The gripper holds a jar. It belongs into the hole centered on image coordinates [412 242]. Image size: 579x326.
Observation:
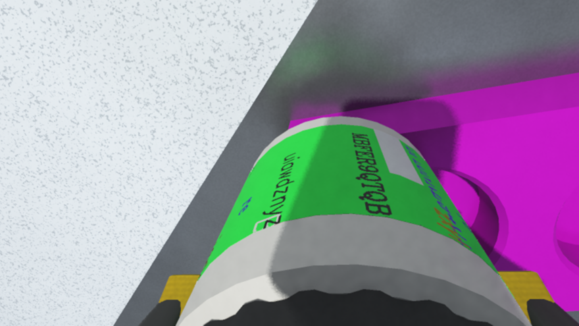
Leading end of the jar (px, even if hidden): (338, 201)
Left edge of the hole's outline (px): (331, 254)
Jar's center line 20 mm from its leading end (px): (340, 247)
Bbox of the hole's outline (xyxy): [329, 171, 501, 298]
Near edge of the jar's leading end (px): (317, 123)
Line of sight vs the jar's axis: 34 deg
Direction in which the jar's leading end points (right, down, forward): [0.08, -0.37, 0.93]
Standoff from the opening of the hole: 5.2 mm
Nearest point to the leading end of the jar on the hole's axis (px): (416, 254)
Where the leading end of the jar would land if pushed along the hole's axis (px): (337, 191)
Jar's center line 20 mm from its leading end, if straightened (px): (341, 252)

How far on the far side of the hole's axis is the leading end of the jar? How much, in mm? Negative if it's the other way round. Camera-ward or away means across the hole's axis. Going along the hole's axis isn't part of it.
-26.3

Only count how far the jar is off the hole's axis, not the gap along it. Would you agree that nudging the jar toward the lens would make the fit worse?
Yes

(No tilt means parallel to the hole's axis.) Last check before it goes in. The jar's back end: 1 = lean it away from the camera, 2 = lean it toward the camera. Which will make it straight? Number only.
1

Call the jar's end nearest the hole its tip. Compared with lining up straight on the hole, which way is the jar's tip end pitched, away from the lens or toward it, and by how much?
Away from the lens, 4°
